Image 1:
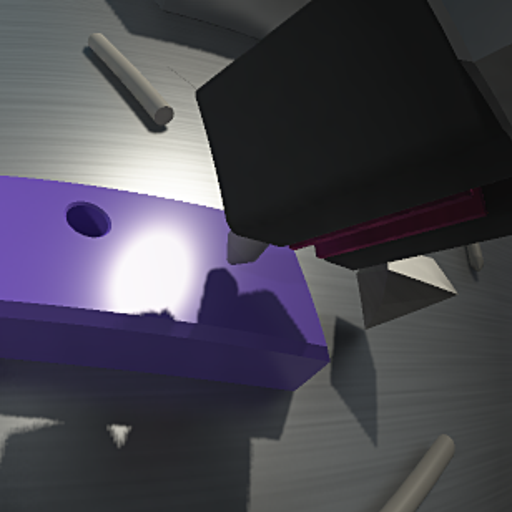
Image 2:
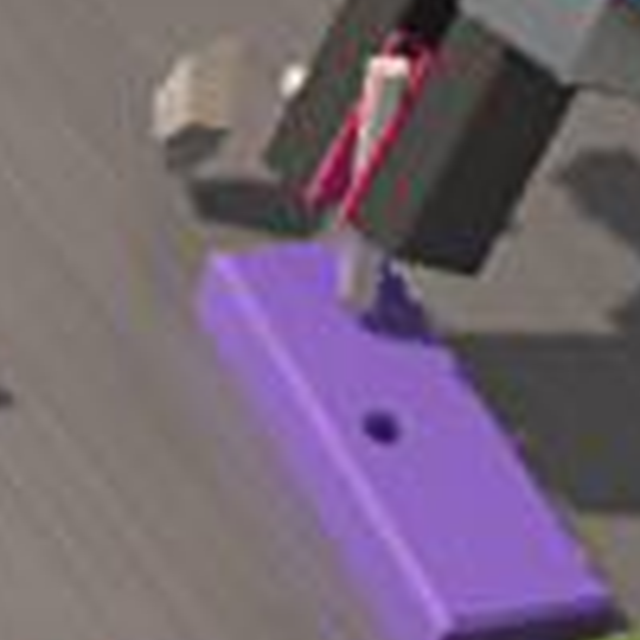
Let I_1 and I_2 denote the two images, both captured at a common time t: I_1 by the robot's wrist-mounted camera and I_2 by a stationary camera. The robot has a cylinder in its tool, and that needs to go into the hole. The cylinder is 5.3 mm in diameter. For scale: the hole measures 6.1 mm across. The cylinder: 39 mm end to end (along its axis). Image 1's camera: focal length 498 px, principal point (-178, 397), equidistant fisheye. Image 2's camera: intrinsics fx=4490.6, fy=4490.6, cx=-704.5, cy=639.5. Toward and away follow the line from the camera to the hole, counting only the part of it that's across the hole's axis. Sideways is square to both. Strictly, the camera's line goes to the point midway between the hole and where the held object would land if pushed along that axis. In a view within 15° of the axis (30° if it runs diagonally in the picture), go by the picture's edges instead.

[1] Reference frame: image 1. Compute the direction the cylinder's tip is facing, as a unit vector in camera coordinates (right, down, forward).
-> [-0.01, 0.45, 0.90]
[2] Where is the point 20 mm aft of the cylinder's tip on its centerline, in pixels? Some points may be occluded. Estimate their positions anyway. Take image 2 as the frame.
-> (372, 187)
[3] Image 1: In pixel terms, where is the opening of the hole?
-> (87, 218)
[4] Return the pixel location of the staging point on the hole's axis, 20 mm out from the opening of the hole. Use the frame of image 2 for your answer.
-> (426, 315)
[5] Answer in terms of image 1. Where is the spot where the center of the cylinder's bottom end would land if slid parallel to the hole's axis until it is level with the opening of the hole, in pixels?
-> (226, 266)
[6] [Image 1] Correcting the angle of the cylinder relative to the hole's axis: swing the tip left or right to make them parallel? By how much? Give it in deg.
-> 7° right
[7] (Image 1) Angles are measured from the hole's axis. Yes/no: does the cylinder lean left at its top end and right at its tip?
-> no
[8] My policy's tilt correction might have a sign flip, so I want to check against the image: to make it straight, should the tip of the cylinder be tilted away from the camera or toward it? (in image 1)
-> The tip should be tilted away from the camera.
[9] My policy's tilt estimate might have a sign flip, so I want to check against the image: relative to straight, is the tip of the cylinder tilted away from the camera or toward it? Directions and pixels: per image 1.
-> The tip is tilted toward the camera.
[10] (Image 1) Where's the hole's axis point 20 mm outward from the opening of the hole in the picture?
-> (123, 95)
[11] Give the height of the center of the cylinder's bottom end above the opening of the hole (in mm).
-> 1
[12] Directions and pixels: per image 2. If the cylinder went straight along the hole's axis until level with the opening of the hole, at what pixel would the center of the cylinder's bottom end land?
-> (352, 319)
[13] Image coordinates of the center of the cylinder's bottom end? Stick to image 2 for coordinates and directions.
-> (354, 313)
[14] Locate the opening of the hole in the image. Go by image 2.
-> (386, 427)
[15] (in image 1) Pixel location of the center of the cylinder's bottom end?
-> (230, 261)
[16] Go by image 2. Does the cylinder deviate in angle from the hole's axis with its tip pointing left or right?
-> right
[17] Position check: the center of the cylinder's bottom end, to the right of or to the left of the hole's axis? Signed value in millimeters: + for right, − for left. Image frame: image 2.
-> -9
